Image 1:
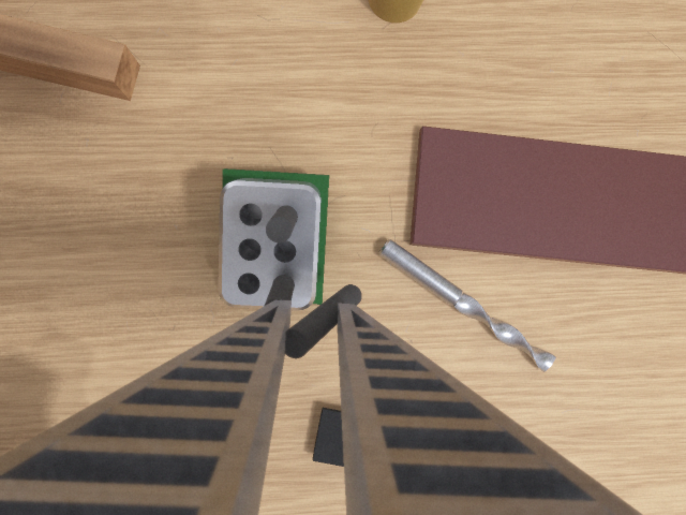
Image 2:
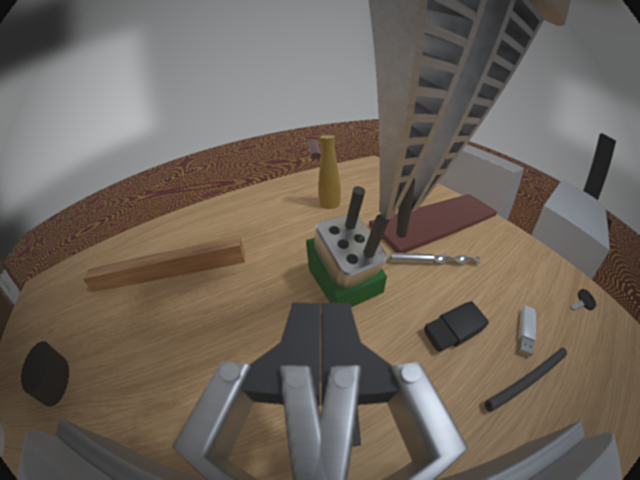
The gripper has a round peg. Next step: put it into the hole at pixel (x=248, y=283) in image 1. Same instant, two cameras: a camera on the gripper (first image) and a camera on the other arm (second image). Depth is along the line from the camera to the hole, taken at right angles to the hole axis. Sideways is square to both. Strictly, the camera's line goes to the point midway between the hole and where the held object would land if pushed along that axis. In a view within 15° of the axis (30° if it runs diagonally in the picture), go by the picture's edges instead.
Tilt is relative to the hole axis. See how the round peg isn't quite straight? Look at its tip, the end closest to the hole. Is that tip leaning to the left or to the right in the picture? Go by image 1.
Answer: Right
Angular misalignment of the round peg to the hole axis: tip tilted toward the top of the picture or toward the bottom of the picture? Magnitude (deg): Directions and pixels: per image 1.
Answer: down, 1°
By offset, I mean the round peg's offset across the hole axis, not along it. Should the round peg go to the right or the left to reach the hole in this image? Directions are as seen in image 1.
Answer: The left
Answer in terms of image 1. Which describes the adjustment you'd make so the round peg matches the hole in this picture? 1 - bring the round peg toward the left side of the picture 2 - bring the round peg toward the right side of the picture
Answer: 1
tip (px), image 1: (351, 295)
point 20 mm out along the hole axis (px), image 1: (240, 298)
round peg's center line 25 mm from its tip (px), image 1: (327, 315)
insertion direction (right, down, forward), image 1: [-0.04, -0.19, 0.98]
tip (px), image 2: (401, 232)
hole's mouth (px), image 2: (352, 259)
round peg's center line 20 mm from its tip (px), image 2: (403, 215)
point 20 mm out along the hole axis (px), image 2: (359, 239)
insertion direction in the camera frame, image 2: [-0.07, 0.61, 0.79]
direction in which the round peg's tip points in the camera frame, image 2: [0.23, 0.47, 0.85]
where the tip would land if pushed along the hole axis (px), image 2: (397, 241)
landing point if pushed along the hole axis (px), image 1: (349, 288)
